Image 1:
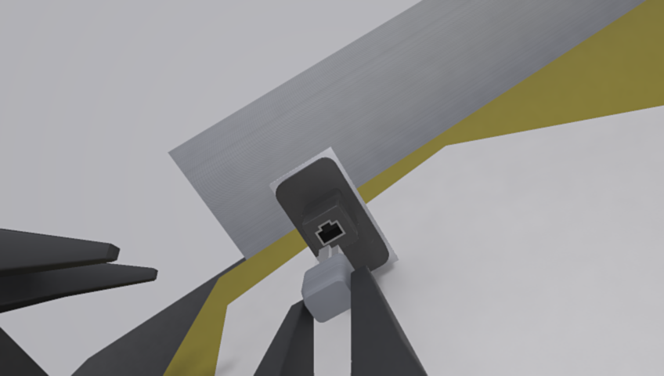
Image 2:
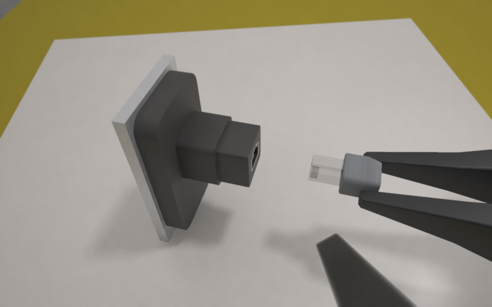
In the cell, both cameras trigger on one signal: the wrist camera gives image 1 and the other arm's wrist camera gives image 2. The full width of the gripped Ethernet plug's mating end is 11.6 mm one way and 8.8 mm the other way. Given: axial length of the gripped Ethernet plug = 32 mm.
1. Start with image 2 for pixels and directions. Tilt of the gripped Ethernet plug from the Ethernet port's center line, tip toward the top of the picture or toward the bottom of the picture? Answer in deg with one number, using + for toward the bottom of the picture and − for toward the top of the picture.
0
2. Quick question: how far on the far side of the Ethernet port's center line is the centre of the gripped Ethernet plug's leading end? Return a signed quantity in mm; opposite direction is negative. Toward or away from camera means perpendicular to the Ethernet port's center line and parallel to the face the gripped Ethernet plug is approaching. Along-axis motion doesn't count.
0.3
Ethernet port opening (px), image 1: (330, 233)
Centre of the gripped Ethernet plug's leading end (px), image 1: (330, 256)
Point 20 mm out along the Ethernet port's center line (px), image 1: (330, 248)
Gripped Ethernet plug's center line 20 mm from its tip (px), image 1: (330, 281)
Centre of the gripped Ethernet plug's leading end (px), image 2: (310, 167)
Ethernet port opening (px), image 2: (254, 156)
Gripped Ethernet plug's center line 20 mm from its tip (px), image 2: (352, 174)
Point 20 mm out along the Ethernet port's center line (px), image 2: (294, 164)
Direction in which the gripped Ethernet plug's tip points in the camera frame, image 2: [-0.96, -0.18, 0.20]
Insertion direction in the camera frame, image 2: [-0.96, -0.18, 0.20]
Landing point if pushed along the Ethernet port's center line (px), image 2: (255, 156)
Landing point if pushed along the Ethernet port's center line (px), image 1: (330, 233)
